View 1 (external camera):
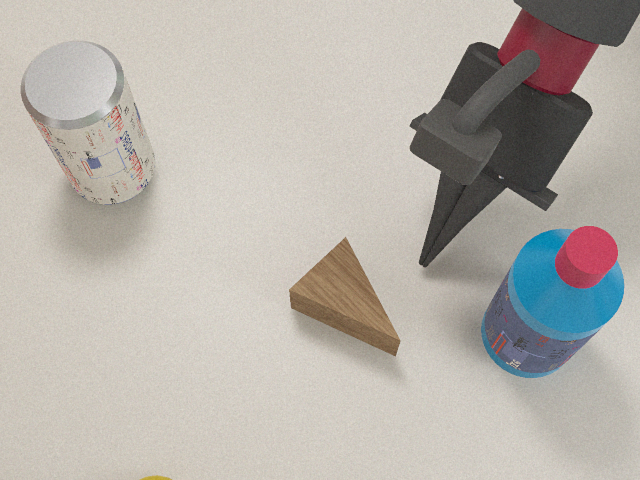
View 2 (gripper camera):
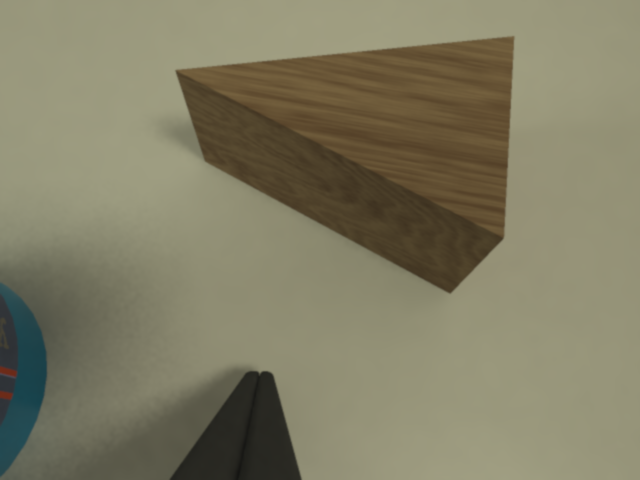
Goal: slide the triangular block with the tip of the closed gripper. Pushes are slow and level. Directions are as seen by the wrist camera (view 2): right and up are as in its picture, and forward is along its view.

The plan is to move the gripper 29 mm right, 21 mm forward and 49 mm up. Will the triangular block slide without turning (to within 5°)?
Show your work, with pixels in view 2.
The push goes from (259, 377) to (370, 183).
In view 2, it goes mostly up.
The center of mass is at (382, 156). Projected to the push's height, it's at (377, 175).
The push's line passes through the center of mass.
Pushing up, through the center of mass, slides it with almost no turn.
Answer: Yes

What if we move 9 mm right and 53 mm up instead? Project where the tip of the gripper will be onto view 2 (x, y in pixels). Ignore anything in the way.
(296, 157)

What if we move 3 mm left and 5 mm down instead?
(246, 399)

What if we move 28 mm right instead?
(376, 377)

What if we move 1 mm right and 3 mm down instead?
(264, 388)
